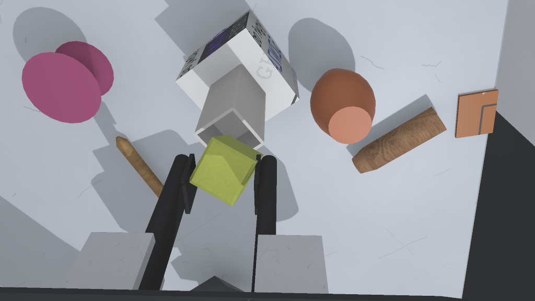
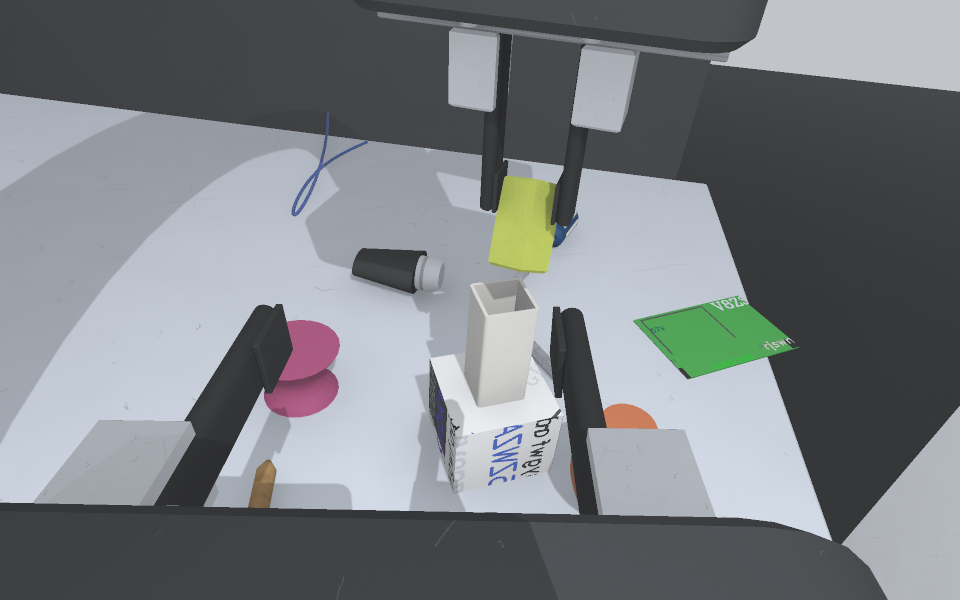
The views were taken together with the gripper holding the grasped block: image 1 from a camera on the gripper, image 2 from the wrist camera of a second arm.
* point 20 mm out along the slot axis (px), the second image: (508, 254)
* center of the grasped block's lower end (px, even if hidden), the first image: (236, 162)
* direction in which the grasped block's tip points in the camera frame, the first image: [0.06, -0.06, 1.00]

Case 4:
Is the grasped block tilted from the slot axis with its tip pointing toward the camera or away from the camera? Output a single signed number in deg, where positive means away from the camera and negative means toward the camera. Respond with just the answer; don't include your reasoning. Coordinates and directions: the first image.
+28

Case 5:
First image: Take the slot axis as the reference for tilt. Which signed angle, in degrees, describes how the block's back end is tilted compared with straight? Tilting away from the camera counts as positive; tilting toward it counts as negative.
-28°
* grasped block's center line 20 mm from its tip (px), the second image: (527, 215)
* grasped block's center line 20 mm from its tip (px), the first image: (228, 167)

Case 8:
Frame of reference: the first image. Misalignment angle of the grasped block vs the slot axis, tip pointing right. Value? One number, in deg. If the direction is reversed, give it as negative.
+8
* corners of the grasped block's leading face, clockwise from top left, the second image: (491, 264), (515, 266), (543, 273), (519, 271)

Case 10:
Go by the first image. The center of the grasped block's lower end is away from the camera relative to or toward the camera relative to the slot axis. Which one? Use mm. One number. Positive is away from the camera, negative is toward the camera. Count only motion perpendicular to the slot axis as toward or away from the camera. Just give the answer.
+1

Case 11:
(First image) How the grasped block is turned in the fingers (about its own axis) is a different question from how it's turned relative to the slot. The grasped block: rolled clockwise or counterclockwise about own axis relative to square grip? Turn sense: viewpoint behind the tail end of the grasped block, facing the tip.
clockwise
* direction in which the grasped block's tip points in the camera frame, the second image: [-0.17, 0.97, 0.15]
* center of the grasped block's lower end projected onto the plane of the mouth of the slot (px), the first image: (239, 141)
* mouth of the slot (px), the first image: (229, 139)

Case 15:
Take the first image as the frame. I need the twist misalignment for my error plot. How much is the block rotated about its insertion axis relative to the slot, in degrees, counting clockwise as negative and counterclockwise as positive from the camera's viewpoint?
26°

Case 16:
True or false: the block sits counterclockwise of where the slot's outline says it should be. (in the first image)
True.
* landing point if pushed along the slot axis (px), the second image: (513, 301)
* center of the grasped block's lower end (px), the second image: (517, 269)
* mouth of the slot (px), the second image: (504, 296)

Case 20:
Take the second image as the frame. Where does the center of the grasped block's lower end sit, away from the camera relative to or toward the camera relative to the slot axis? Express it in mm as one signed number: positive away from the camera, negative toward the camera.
-2

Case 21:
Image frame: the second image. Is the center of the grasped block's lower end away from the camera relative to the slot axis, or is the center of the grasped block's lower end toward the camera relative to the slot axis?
toward

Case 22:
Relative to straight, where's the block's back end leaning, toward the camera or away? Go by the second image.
It's leaning away from the camera.

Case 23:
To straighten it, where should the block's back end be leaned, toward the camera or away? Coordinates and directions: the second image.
It should be leaned toward the camera.
